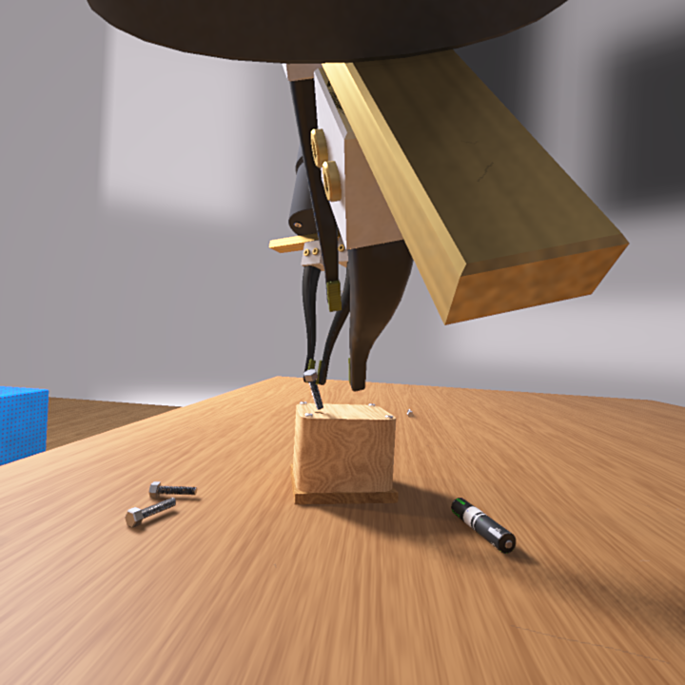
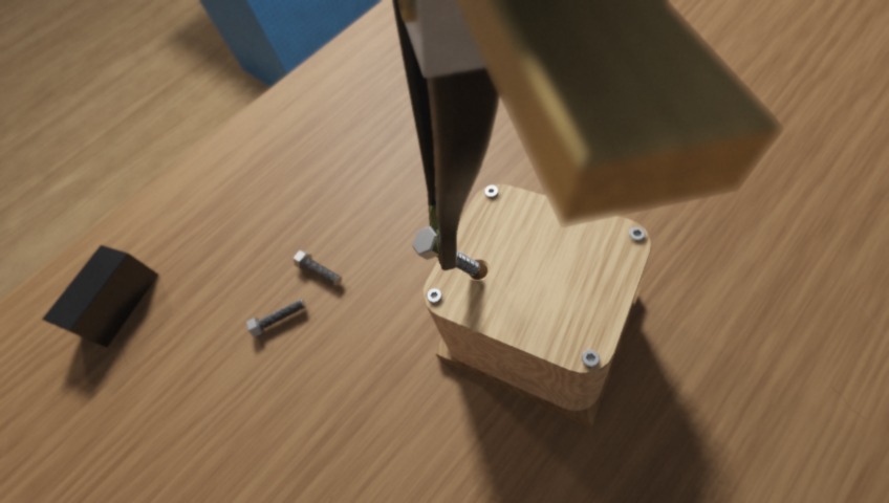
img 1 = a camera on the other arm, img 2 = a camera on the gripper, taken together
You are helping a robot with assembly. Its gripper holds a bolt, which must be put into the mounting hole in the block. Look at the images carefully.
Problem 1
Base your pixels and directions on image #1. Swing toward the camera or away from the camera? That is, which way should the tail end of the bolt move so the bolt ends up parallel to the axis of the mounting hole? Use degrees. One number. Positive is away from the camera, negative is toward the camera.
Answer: 20
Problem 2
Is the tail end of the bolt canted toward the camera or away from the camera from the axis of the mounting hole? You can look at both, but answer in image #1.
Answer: Toward
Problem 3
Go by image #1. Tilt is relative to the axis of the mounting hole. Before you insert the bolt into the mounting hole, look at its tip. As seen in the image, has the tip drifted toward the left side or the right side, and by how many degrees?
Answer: The right side, 17 degrees
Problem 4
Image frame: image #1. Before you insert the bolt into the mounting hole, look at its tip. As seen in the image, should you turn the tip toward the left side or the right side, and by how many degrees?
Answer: The left side, 17 degrees
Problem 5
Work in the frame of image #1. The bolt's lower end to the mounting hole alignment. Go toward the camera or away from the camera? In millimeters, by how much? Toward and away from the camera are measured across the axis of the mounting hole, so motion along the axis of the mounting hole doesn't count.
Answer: Away, 1.4 mm
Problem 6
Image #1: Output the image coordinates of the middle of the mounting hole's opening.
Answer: (320, 412)
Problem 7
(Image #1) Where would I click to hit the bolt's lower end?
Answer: (320, 408)
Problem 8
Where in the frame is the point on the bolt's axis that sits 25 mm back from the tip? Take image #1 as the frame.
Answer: (310, 373)
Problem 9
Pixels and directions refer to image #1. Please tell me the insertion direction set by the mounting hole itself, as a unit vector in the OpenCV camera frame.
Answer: [-0.05, 1.00, 0.00]
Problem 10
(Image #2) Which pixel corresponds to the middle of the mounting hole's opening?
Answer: (477, 269)
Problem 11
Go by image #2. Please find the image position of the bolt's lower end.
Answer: (473, 268)
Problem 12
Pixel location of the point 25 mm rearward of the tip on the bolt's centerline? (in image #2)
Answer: (425, 241)
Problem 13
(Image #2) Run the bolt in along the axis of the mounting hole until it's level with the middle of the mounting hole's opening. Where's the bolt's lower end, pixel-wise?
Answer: (474, 272)
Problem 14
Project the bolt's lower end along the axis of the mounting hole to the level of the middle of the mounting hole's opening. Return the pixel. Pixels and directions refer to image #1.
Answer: (320, 412)
